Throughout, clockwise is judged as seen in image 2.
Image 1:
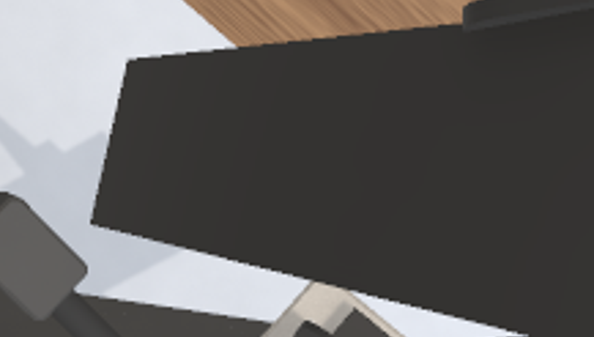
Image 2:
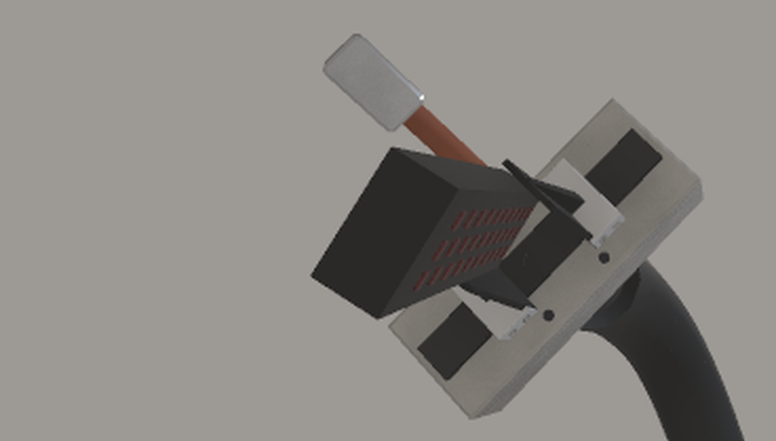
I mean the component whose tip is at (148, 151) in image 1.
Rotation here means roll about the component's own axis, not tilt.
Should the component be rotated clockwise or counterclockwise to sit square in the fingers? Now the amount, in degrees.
Clockwise, 12°

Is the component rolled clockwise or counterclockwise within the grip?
Counterclockwise

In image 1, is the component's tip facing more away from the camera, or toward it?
Away
